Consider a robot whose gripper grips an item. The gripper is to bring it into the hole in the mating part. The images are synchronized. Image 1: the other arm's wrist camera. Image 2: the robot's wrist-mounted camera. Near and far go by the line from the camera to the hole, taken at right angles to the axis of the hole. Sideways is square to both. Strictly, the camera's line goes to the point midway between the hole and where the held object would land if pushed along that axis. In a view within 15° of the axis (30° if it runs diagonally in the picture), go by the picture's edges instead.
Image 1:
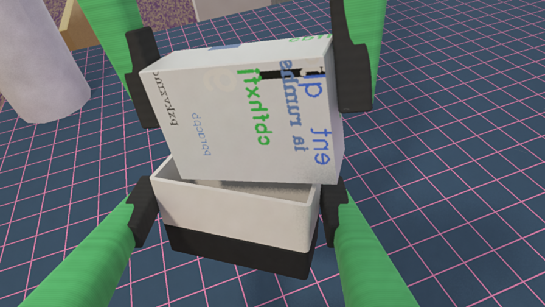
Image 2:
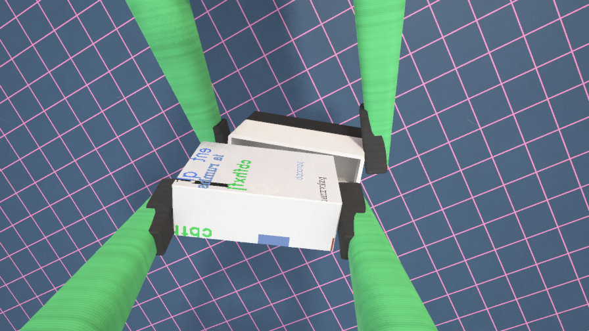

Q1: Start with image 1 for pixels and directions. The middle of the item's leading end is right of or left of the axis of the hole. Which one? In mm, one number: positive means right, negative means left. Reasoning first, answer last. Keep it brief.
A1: Leading end at [262, 165], hole at [237, 171]
Gap along the axis ≈ 4.8 mm
Pushed straight in, it lands at [263, 177]
Its miss has a component of 25.6 px right
Scale that way ≈ 3.07 px/mm
Offset = 25.6 / 3.07 = 8.3 mm
Answer: +8.3
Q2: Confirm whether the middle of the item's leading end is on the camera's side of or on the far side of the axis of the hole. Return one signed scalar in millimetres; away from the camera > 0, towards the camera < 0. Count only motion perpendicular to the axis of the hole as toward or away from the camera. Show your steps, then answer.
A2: Image 1: leading end at [262, 165], hole at [237, 171]
Image 2: leading end at [266, 169], hole at [292, 170]
Let g be the gap along the axis, d the offset away from image 1's camera, and s the offset to the right in image 1
s ≈ 8.3 mm
In image 1 it looks 0.9 mm out along the axis: 0.8 g + 0.6 d - 0.03 s = 0.9
In image 2 it looks -9.3 mm across the axis (right is positive): 0.62 d - 0.78 s = -9.3
Solving: g = 4.9 mm, d = -4.6 mm
Answer: -4.6
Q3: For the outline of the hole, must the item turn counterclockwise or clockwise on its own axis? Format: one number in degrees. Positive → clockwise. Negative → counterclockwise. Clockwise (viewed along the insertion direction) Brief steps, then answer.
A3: Across its leading end, its midline runs from [194, 164] to [341, 166]
Matched to the hole, that would run from [194, 164] to [341, 166]
So it's rolled about 0°
Answer: 0
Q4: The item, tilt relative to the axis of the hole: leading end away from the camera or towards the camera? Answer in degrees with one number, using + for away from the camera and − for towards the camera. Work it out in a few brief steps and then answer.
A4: Leading end at [262, 165]
30 mm back along its center line: [240, 73]
If it were straight, that would be at [256, 73]
The difference has a component of 2.7 px away from the camera
At about 1.42 px/mm, that's 2.7 / 1.42 = 1.9 mm
Its tail end leans asin(1.9 / 30) = 4° that way, so its leading end points towards the camera
Answer: -4
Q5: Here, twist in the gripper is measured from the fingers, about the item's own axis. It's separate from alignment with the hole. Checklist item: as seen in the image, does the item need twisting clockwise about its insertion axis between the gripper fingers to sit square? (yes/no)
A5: No
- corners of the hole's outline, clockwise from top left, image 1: [182, 145], [318, 165], [306, 203], [153, 177]
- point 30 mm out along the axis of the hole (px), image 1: [227, 86]
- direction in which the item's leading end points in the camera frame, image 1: [0.18, 0.83, 0.53]
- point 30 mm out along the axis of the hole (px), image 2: [275, 208]
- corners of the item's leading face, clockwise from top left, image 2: [202, 140], [333, 155], [326, 195], [202, 182]
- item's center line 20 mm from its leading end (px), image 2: [261, 194]
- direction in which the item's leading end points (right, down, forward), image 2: [0.01, -0.43, 0.91]
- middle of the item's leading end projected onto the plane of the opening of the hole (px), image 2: [269, 164]
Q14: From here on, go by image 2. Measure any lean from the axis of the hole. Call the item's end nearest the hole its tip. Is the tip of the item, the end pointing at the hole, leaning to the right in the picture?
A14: No
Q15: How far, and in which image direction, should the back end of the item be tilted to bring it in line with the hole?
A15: 9° to the left
